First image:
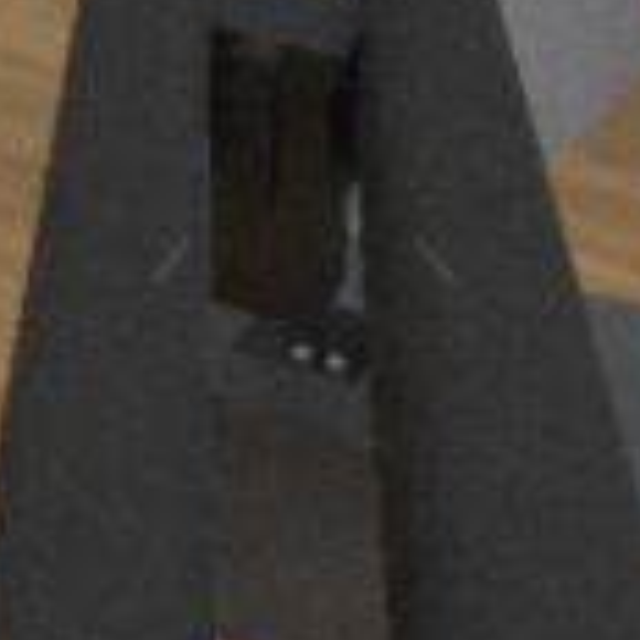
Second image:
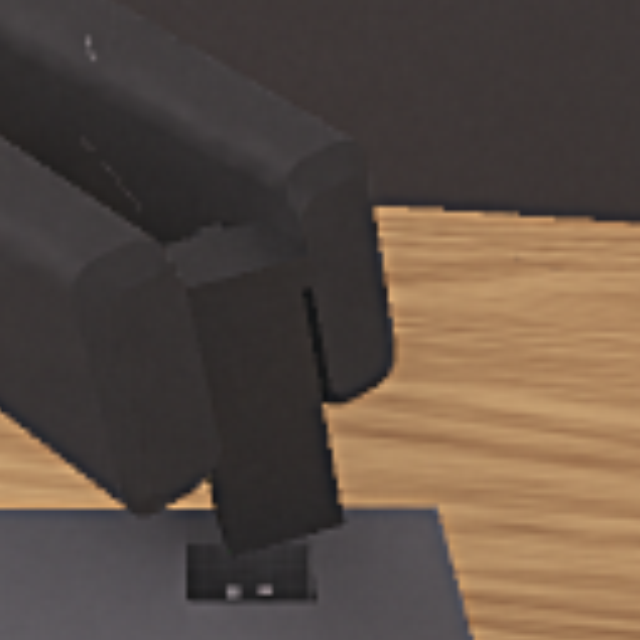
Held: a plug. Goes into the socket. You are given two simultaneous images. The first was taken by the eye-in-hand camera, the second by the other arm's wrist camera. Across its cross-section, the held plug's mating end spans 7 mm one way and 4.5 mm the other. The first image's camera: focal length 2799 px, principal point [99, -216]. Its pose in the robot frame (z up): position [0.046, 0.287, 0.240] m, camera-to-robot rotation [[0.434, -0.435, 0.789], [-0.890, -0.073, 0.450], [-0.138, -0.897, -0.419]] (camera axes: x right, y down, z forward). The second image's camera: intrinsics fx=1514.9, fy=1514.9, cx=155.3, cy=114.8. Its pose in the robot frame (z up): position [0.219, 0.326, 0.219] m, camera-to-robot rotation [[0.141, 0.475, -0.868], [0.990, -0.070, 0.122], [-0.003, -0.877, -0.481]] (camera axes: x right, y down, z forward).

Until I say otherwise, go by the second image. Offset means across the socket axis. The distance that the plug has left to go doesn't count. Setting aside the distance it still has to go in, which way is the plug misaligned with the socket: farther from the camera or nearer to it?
Farther
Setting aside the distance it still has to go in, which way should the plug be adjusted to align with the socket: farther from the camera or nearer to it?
Nearer
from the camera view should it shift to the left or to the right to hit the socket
to the left
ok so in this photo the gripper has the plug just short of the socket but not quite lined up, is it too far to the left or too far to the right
too far to the right
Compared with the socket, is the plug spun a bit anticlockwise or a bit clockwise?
anticlockwise
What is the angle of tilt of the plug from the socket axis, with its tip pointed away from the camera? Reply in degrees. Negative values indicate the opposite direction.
+1
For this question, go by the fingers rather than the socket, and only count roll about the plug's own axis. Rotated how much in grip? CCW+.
-21°
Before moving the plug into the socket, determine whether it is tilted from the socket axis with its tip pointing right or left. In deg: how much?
11° right
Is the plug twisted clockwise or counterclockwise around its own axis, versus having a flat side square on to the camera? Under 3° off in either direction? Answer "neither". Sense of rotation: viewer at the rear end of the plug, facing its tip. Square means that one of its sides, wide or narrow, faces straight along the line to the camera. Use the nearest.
counterclockwise
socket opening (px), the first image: [314, 335]
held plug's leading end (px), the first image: [269, 290]
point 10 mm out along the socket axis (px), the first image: [286, 181]
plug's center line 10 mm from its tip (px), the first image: [273, 144]
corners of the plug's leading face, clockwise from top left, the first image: [221, 244], [347, 279], [318, 337], [190, 300]
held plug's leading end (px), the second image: [279, 520]
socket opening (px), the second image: [249, 572]
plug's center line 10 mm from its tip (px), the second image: [250, 383]
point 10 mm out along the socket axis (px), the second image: [254, 436]
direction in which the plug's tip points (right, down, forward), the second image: [0.19, 0.89, 0.42]
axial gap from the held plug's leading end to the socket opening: 3.2 mm
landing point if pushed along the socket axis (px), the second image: [277, 562]
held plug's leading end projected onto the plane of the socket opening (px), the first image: [278, 337]
